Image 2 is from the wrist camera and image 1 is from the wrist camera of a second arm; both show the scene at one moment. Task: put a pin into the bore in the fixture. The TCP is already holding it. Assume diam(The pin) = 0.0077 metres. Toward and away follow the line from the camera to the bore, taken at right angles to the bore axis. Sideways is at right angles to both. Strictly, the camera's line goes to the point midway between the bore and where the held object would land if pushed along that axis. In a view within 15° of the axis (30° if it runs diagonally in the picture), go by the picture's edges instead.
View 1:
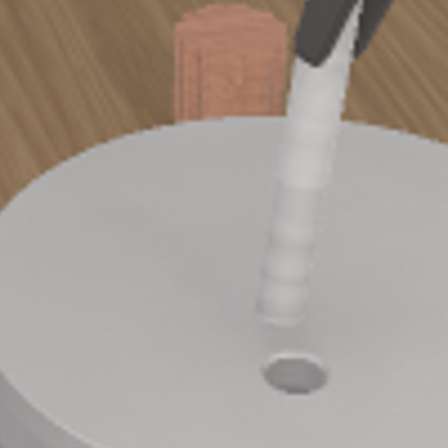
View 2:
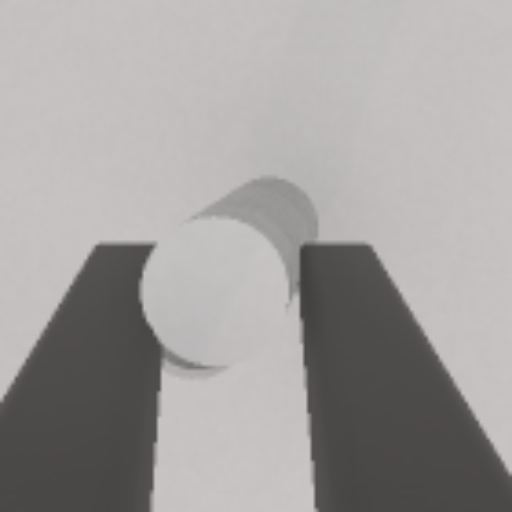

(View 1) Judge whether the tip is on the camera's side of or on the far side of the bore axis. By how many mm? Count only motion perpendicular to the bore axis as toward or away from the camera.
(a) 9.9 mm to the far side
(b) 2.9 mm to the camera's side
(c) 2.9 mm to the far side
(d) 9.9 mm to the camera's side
a
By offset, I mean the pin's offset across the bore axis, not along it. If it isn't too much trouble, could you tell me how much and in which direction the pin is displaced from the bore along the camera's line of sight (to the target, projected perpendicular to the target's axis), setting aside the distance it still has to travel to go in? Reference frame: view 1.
9.9 mm away from the camera
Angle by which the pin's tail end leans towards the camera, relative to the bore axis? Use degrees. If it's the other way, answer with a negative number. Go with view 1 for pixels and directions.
-13
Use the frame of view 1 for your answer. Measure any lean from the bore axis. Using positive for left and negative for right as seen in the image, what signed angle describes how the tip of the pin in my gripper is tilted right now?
4°
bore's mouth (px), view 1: (295, 372)
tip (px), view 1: (278, 314)
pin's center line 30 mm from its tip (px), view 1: (312, 118)
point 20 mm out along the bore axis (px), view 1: (307, 258)
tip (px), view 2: (268, 227)
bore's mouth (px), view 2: (190, 313)
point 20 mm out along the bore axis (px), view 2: (100, 347)
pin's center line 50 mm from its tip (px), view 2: (225, 278)
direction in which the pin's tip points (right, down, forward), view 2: [0.07, 0.06, 1.00]
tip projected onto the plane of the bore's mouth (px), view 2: (280, 223)
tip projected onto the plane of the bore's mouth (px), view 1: (277, 331)
